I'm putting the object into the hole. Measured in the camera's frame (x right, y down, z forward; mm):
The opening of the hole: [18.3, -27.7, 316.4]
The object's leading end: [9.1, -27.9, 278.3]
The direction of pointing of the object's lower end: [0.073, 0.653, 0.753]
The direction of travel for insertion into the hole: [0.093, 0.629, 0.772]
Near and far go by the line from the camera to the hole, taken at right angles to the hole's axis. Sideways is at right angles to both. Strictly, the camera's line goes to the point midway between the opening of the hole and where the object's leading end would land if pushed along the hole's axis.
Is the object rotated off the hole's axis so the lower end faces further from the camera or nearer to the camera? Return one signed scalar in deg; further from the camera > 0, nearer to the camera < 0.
-2

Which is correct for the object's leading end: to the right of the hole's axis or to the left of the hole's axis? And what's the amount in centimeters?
0.70 cm left

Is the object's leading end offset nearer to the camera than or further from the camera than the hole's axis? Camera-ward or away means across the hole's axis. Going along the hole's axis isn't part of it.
nearer

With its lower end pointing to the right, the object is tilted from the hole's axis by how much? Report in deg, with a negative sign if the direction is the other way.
-1
